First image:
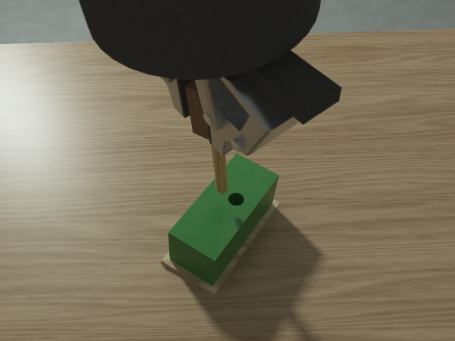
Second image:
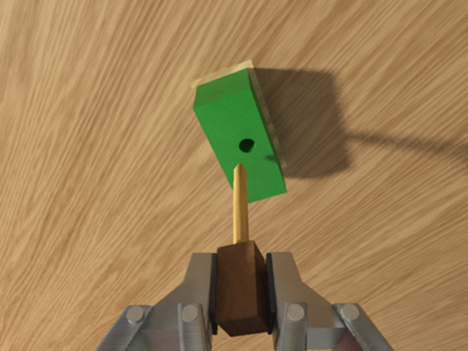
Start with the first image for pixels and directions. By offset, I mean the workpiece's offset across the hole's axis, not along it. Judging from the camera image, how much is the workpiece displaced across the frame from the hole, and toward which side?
7.0 mm toward the left
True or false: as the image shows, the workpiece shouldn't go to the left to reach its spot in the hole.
True
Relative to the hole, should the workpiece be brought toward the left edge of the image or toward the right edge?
It should be brought toward the right edge.
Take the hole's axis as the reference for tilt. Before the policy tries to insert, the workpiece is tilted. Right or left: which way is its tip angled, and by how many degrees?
Right, 6 degrees
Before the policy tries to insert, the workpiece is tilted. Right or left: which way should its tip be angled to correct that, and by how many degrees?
Left, 6 degrees
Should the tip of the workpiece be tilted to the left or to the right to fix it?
The tip should be tilted to the left.
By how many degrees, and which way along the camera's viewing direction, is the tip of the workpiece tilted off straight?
4° away from the camera
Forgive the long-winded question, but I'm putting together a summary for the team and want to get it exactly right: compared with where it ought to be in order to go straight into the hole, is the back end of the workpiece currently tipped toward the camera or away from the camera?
Toward
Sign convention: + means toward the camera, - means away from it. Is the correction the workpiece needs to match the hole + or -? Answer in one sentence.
The correction is -.
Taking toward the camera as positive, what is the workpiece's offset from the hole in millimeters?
1.6 mm
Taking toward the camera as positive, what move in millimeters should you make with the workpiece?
-1.6 mm
